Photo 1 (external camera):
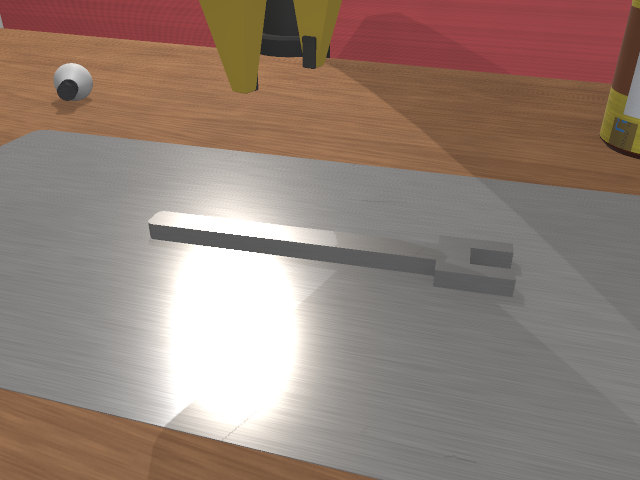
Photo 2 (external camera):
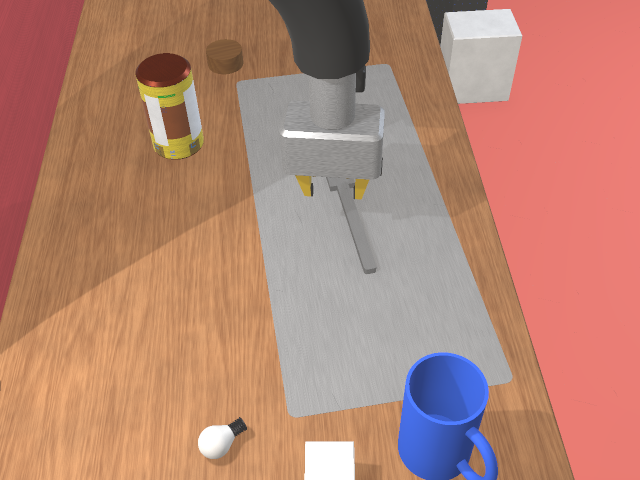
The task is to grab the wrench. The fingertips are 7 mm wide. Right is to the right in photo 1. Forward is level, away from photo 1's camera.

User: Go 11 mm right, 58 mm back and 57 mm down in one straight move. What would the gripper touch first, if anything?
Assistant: Nothing
